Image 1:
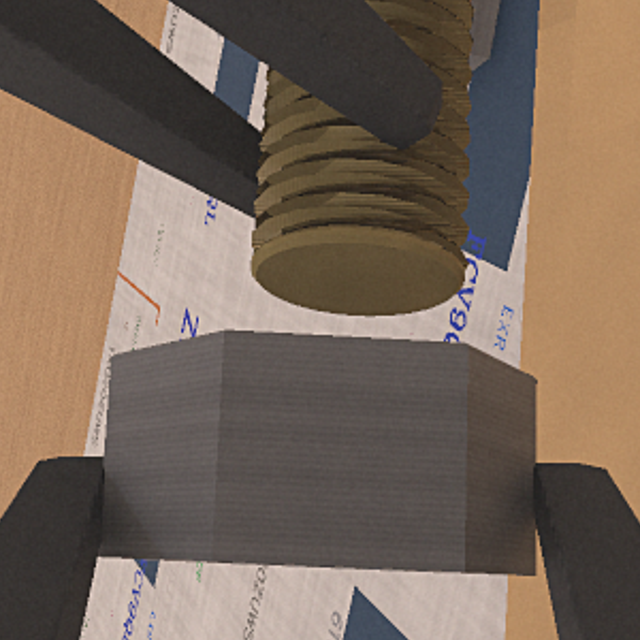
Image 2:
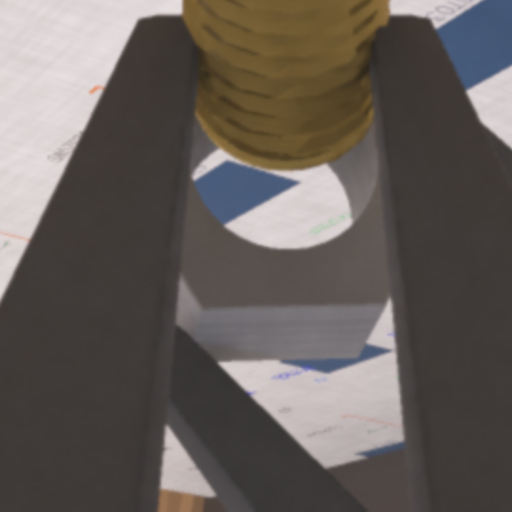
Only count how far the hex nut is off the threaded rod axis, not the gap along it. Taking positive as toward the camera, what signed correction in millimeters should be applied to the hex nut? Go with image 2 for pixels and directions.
-3.0 mm
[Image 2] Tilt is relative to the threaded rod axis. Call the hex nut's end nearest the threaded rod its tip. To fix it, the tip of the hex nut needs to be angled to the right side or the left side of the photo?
It needs to be angled to the left side.
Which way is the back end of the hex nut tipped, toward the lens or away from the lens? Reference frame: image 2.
Away from the lens
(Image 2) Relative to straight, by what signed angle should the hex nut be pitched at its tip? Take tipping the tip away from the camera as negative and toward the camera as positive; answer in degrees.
-6°
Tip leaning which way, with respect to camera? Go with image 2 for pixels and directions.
Toward the camera.
